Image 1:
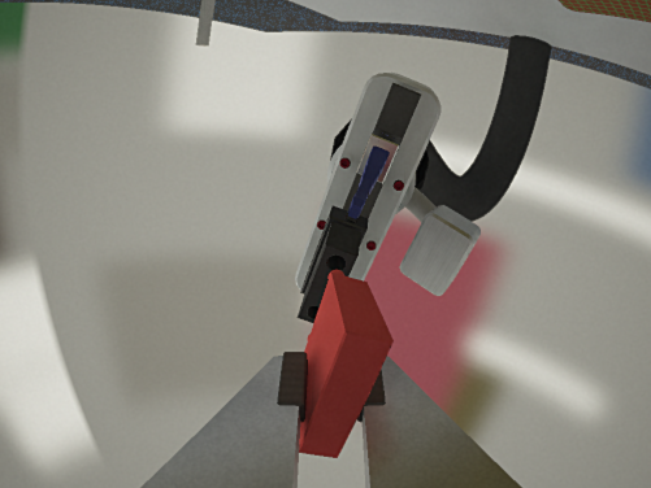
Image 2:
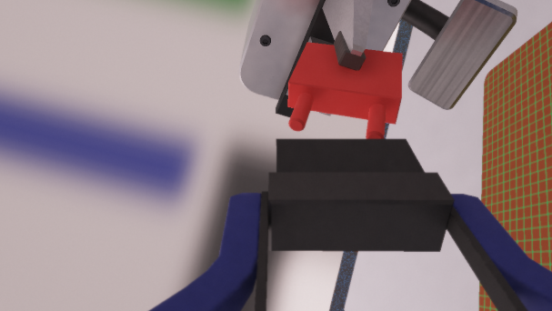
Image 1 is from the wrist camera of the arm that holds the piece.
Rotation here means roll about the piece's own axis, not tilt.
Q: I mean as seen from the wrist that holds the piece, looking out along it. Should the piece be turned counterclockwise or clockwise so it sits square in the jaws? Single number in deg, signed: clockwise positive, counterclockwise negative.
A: -18
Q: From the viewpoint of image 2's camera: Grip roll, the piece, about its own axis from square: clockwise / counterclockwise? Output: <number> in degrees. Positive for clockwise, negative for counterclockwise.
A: -18
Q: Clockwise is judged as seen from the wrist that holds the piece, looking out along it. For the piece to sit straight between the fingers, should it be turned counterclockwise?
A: yes
